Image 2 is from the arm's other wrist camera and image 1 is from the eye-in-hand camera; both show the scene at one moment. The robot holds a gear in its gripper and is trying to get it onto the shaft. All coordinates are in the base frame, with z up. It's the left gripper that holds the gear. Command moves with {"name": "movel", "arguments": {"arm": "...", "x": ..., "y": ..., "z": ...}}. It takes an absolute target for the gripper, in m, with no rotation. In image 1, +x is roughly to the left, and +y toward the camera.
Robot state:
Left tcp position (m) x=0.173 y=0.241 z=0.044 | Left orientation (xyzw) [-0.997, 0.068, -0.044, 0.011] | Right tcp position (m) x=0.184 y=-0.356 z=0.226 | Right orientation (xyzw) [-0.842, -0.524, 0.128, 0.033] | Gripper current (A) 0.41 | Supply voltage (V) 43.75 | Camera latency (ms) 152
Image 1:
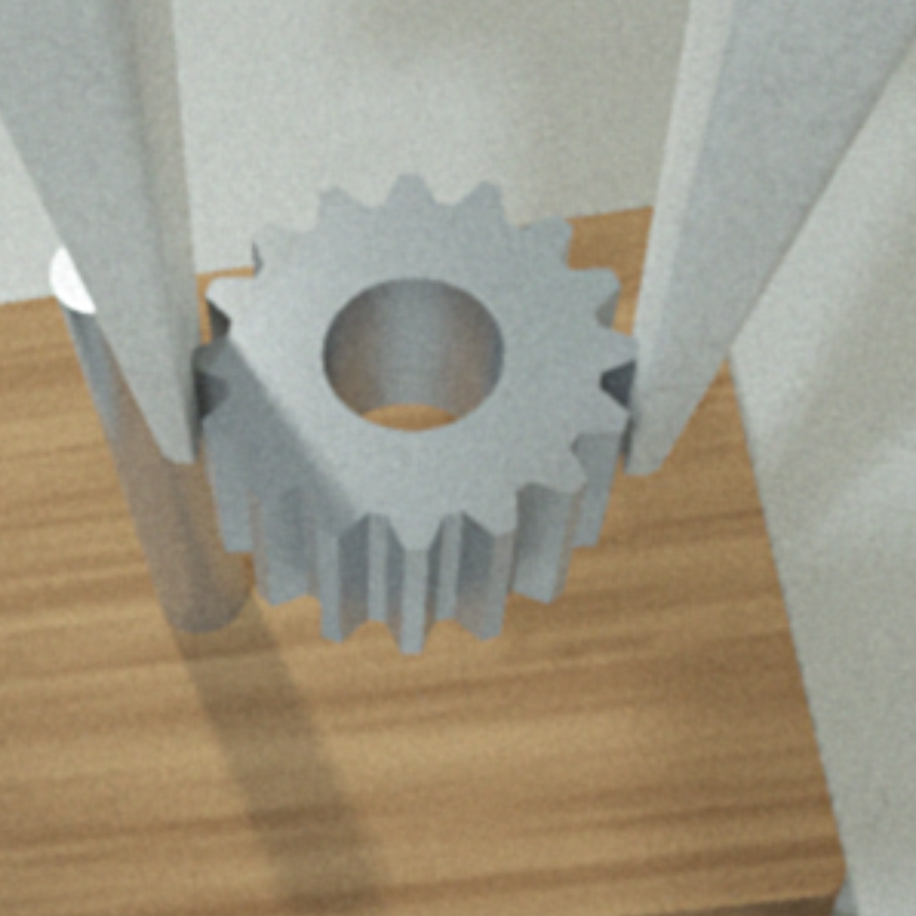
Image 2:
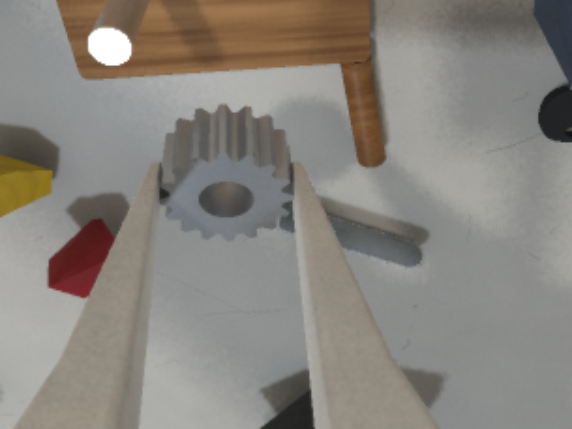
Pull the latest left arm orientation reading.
[-0.997, 0.068, -0.044, 0.011]
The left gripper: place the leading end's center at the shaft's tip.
{"name": "movel", "arguments": {"arm": "left", "x": 0.193, "y": 0.216, "z": 0.041}}
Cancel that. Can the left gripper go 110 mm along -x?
{"name": "movel", "arguments": {"arm": "left", "x": 0.063, "y": 0.241, "z": 0.044}}
